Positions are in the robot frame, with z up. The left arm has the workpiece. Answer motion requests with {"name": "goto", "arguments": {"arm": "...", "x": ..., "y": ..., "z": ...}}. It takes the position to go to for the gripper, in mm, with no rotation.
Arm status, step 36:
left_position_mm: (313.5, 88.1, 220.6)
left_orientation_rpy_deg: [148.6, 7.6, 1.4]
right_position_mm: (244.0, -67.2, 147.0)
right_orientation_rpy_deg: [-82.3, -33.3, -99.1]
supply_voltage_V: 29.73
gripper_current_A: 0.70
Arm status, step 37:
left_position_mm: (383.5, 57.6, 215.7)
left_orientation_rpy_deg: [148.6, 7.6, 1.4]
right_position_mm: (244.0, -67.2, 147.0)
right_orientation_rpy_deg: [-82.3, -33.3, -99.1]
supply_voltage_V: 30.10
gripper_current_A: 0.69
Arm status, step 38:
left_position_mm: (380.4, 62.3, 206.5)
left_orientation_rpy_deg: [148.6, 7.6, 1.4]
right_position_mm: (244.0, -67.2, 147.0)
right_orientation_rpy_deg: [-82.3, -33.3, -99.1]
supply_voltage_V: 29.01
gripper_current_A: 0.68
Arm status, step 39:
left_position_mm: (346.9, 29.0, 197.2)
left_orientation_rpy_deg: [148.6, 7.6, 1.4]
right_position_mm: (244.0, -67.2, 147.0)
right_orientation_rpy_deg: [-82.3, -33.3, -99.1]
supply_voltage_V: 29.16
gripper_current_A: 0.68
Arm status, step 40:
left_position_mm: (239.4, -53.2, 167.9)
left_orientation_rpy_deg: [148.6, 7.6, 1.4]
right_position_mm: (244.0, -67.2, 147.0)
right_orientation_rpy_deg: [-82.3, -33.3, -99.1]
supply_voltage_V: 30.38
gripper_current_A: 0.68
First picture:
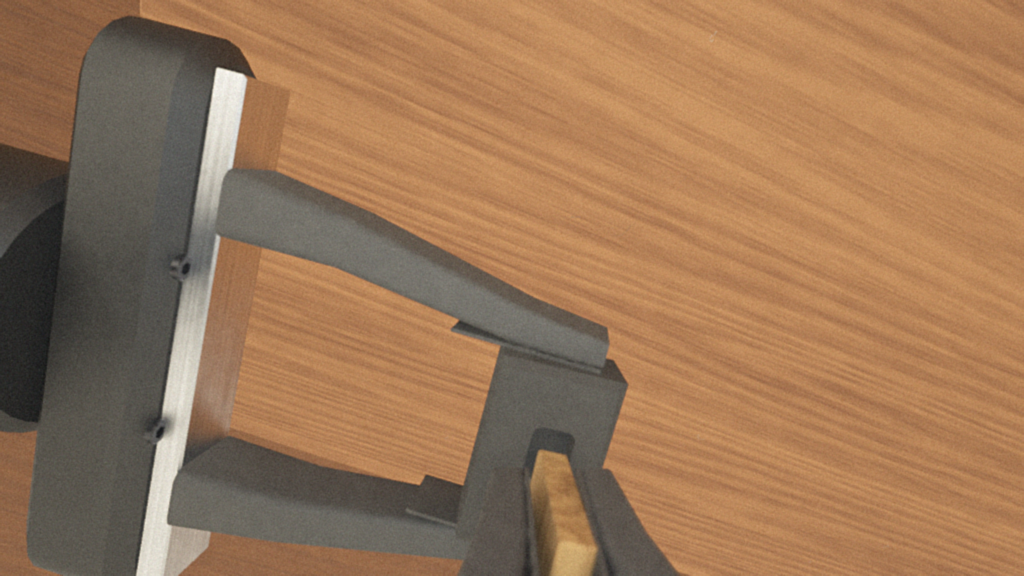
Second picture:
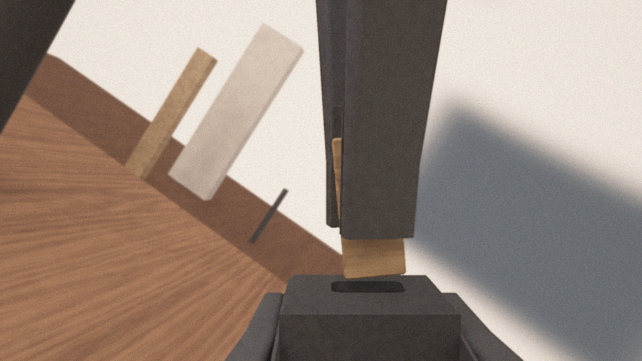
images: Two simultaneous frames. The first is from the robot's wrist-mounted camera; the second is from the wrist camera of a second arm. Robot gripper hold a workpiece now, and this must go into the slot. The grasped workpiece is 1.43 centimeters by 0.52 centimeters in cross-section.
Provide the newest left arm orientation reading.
[148.6, 7.6, 1.4]
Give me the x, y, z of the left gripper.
(239.4, -53.2, 167.9)
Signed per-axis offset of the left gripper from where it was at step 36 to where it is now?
(-74.1, -141.3, -52.7)
